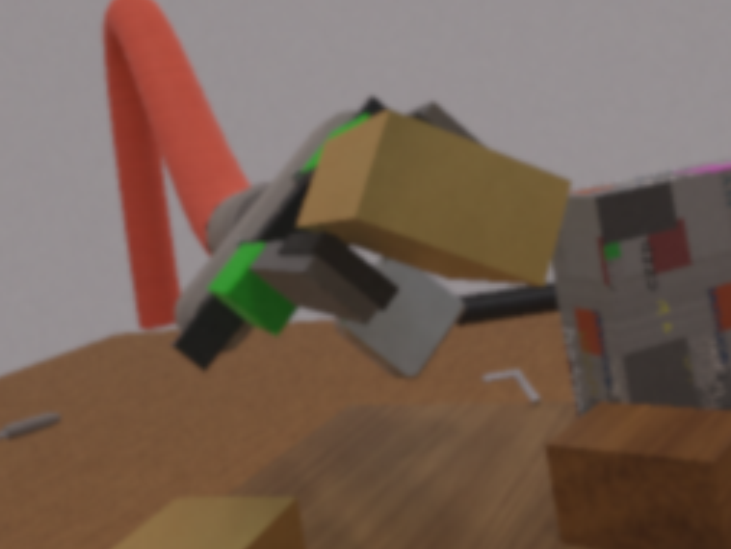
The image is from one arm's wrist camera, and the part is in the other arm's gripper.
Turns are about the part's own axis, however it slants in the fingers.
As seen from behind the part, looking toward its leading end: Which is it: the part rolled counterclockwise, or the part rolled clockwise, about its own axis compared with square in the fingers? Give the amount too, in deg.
20 degrees clockwise

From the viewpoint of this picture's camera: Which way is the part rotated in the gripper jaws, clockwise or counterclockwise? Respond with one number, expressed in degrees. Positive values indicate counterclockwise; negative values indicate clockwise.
20

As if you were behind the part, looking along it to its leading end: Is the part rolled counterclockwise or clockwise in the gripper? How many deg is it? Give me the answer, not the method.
20 degrees clockwise

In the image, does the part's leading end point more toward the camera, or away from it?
Toward
